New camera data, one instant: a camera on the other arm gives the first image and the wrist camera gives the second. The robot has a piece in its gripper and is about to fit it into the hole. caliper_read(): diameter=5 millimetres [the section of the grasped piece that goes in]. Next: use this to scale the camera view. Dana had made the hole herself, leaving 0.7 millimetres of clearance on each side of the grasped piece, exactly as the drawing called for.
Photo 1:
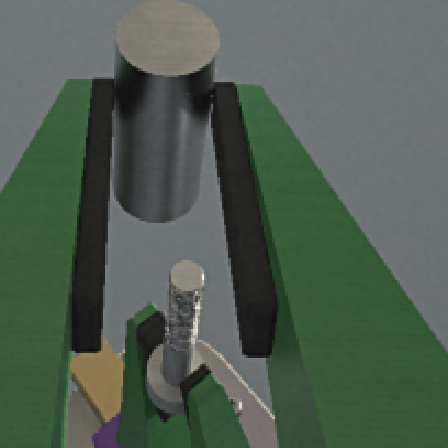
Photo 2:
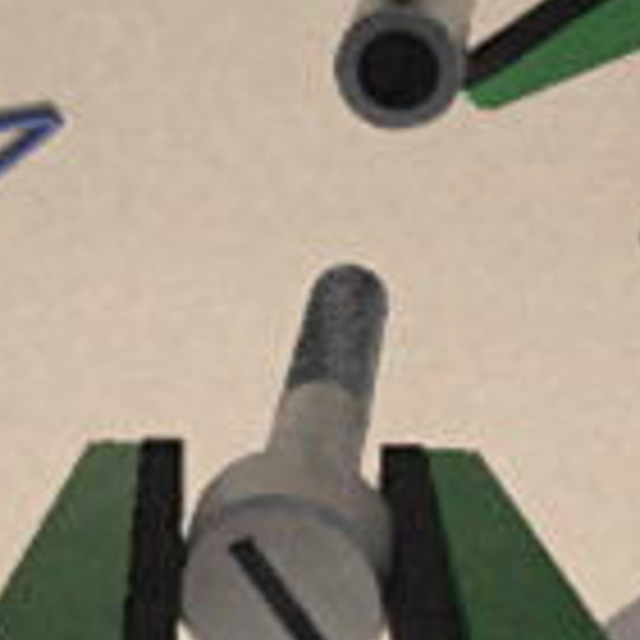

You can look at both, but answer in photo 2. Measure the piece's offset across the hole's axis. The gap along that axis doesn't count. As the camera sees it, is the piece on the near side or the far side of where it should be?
the far side
